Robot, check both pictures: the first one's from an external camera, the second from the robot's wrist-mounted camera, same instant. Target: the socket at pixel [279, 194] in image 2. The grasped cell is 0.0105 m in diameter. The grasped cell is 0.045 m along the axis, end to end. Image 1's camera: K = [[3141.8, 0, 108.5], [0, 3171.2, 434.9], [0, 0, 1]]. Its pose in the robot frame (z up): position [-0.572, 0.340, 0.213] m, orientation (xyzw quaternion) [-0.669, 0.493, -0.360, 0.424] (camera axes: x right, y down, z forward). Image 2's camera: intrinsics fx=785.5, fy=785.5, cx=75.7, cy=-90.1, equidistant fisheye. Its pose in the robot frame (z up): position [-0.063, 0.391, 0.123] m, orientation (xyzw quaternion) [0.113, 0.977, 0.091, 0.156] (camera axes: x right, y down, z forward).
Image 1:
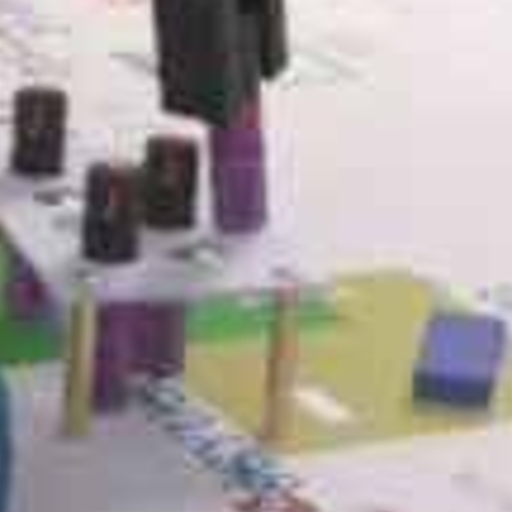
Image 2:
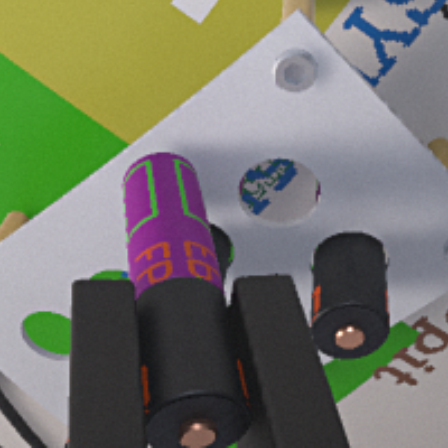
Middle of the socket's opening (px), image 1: x=194, y=251
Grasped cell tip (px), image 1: x=240, y=221
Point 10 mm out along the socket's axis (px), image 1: x=198, y=197
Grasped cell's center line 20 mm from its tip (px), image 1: x=234, y=126
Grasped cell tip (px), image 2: x=160, y=182
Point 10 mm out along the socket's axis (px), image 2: x=274, y=235
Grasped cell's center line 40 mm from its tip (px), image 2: x=192, y=397
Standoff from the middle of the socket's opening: 1.4 mm
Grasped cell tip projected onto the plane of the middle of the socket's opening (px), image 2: x=162, y=177
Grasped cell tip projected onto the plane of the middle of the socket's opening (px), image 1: x=240, y=228
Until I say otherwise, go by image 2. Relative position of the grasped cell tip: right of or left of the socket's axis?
Left
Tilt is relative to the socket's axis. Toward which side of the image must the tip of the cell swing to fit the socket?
Right
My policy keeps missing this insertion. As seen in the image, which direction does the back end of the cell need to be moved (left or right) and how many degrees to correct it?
Left, 16 degrees
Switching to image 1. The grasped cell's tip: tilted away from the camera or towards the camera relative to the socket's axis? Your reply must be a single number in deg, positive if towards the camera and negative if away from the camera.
-14
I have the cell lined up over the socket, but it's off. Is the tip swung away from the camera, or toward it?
Away from the camera.
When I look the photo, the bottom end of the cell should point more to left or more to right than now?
left
